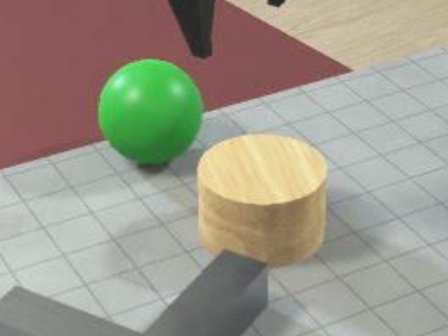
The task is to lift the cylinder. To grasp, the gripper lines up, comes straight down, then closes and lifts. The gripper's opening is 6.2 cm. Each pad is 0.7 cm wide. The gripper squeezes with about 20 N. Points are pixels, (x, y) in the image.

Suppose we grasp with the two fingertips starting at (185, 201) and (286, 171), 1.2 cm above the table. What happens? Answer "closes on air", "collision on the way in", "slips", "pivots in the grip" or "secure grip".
slips
